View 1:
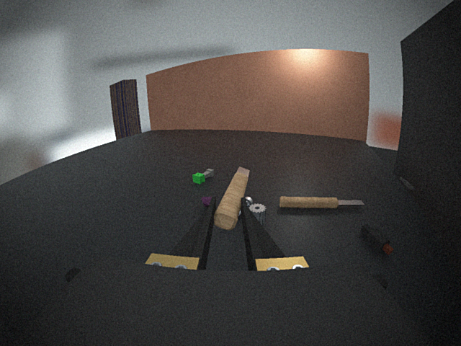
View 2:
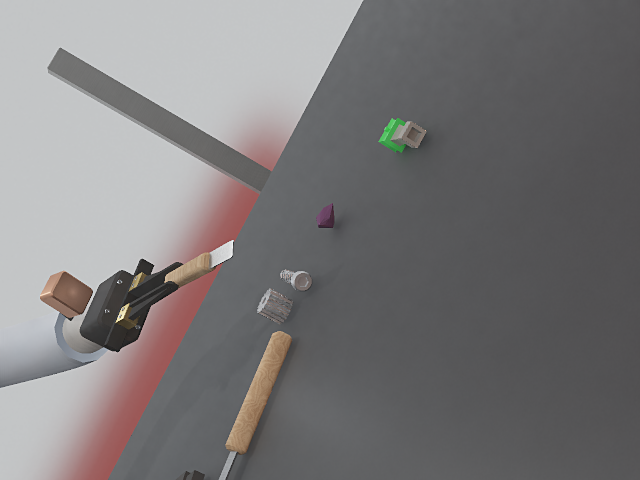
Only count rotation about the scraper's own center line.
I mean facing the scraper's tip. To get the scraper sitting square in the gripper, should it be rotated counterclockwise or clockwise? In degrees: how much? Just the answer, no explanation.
Clockwise, 17.9 degrees

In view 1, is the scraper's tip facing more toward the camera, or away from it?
Away

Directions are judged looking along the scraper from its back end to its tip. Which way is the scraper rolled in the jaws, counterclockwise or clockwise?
Clockwise
